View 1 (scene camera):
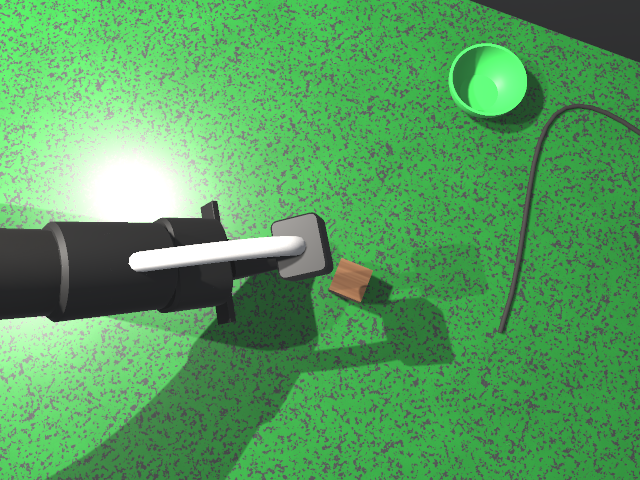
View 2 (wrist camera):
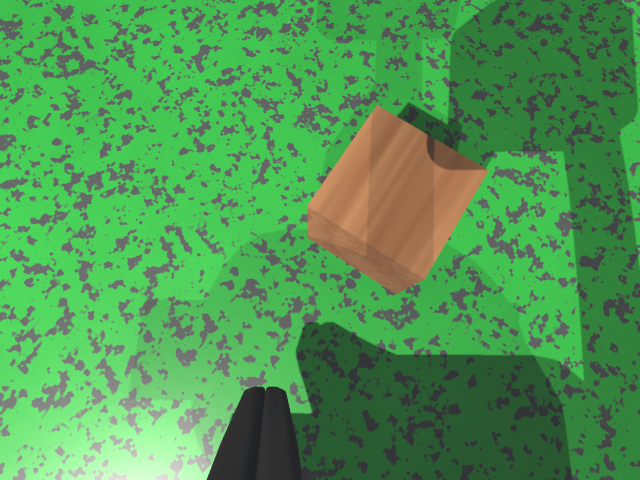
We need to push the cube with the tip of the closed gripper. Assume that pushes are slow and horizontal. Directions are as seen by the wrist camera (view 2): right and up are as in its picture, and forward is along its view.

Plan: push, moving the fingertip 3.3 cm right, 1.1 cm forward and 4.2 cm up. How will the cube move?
It slides, and turns counterclockwise by about 20° (seen from above).

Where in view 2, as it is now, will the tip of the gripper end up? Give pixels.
(399, 218)

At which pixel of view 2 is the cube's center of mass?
(387, 208)

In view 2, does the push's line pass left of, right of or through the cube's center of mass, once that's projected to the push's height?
Right of it
